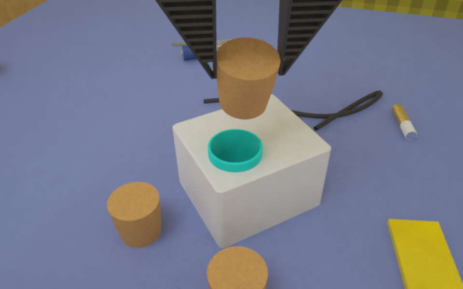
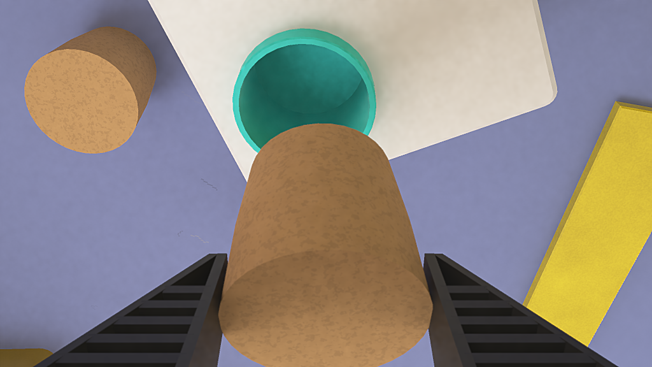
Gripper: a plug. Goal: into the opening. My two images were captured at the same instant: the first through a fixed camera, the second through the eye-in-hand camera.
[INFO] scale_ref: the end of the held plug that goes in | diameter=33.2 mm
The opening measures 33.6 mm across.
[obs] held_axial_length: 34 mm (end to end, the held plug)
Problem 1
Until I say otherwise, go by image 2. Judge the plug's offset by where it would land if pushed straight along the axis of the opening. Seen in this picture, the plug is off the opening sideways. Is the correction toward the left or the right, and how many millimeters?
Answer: Toward the left, 5.1 mm
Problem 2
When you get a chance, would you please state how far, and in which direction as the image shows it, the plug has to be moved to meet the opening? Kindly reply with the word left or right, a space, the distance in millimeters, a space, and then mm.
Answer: left 5.1 mm
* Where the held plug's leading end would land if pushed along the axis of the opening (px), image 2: (324, 110)
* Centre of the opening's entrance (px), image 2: (304, 108)
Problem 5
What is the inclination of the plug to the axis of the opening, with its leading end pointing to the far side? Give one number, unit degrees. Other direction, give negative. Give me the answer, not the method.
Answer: -11.9
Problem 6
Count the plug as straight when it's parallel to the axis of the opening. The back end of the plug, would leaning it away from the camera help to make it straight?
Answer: No
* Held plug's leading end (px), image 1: (243, 101)
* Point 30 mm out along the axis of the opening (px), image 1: (234, 108)
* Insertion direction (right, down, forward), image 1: [0.01, 0.76, 0.65]
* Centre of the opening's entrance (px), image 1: (235, 145)
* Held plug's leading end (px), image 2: (320, 180)
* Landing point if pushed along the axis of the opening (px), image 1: (242, 145)
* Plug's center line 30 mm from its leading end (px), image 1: (247, 63)
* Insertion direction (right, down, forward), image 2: [0.02, -0.51, 0.86]
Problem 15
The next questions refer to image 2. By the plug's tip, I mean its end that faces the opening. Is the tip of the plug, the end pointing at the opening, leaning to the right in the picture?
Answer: No
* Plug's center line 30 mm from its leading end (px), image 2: (325, 298)
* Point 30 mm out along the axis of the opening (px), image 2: (297, 164)
